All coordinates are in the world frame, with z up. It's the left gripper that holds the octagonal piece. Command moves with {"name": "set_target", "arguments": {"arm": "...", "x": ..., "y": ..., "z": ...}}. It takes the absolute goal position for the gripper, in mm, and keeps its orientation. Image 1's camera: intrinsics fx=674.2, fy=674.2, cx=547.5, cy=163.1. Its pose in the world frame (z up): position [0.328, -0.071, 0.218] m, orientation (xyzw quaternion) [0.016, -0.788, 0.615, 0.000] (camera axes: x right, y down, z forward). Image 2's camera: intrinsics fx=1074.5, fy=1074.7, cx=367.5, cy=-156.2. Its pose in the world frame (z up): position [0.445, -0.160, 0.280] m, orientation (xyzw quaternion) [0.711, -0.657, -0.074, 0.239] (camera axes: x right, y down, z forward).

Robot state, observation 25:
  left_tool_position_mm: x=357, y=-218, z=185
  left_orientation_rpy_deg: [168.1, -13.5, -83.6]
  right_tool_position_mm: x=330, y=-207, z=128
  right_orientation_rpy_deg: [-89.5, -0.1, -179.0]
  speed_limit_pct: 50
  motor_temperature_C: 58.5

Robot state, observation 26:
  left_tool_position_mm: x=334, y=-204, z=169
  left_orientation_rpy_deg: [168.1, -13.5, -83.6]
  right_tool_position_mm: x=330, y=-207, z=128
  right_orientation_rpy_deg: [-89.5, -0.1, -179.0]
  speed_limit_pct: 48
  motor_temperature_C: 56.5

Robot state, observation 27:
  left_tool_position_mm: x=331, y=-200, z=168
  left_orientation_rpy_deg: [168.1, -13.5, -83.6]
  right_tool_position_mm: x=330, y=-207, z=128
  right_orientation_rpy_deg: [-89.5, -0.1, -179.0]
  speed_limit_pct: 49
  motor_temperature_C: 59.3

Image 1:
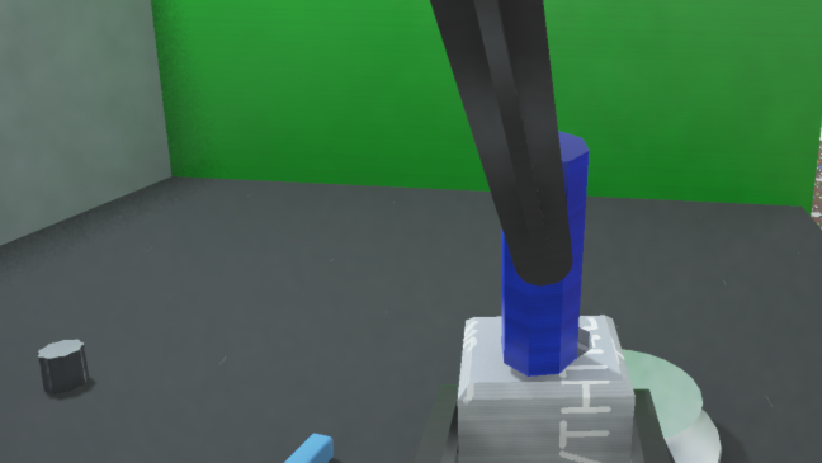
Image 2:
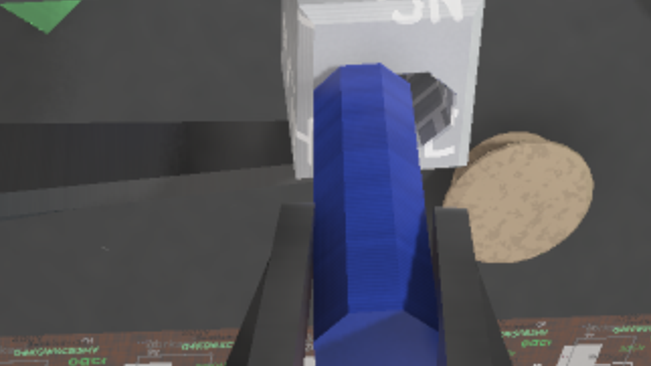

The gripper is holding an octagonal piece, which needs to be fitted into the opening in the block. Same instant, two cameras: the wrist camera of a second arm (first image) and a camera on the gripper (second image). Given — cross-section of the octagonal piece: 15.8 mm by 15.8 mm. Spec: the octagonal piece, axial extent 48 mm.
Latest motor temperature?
59.3 C
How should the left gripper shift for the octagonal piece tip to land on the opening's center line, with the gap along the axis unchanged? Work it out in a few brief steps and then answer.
Now at x=331, y=-200, z=168
Move by x=-4, y=-8, z=1
x: 331 - 4 = 327
y: -200 - 8 = -208
z: 168 + 1 = 169
Final answer: {"name": "set_target", "arguments": {"arm": "left", "x": 327, "y": -208, "z": 169}}
